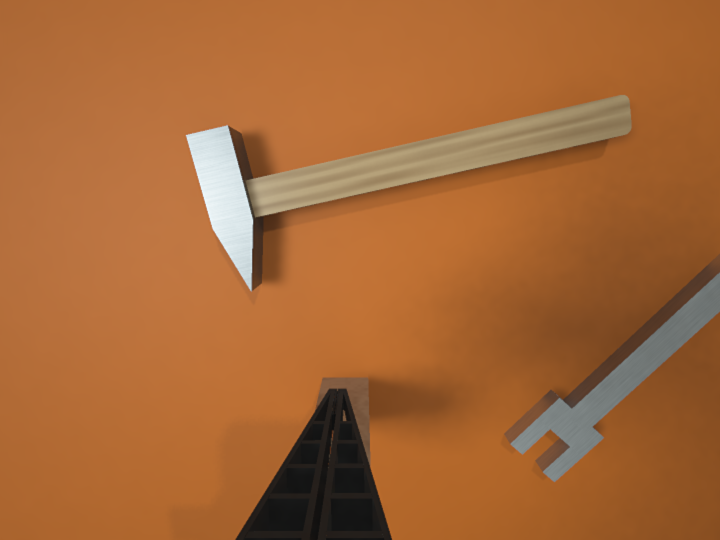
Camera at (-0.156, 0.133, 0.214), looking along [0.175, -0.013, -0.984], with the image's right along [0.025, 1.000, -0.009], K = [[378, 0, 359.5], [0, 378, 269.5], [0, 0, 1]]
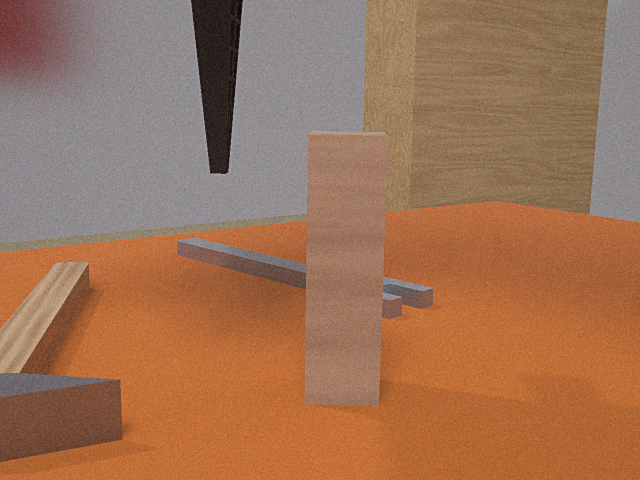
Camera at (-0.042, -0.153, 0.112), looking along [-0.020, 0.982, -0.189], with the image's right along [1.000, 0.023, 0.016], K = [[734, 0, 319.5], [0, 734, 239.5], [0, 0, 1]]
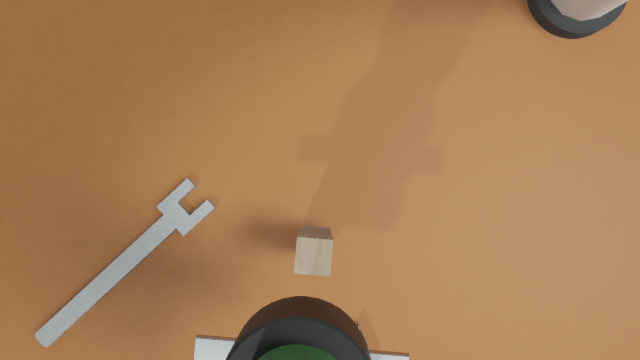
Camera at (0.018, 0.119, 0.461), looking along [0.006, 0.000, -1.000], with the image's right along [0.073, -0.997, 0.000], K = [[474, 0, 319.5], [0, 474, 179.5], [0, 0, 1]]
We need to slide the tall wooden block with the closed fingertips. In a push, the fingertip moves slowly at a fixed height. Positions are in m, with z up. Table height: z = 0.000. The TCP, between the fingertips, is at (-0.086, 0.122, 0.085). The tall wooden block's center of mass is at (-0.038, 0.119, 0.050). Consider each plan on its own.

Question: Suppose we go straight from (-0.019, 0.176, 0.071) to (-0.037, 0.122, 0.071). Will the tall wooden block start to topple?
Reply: Yes

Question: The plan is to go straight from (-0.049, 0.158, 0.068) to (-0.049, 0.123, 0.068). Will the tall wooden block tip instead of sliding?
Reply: Yes
